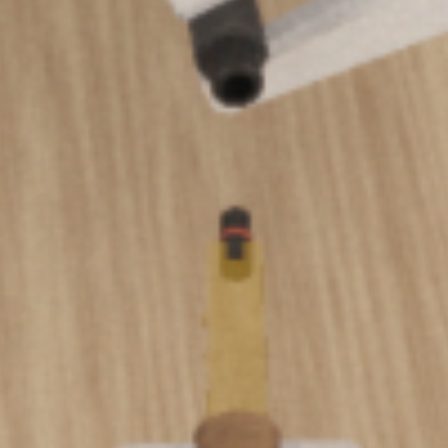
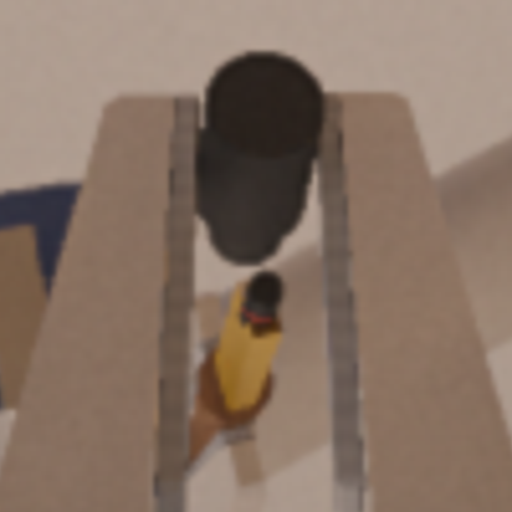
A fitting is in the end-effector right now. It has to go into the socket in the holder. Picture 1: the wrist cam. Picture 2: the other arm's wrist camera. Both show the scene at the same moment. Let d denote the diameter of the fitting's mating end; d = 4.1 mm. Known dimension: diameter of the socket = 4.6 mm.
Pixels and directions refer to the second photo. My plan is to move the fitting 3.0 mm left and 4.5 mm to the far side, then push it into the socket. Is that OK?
Not yet. That move goes the wrong way. Swing the fitting's rear end 3° right and 6° to the near side, pivoting on its leading end. Move the fitting 3.0 mm left and 4.5 mm to the near side. Then guide it straight in.
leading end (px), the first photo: (235, 218)
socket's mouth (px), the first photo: (237, 88)
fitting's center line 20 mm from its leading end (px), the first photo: (236, 336)
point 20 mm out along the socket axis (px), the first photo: (257, 185)
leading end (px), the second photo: (266, 288)
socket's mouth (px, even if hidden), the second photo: (245, 232)
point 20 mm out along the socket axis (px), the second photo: (231, 321)
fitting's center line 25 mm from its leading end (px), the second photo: (242, 357)
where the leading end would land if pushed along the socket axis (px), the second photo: (283, 195)
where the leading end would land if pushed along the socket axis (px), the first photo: (217, 116)
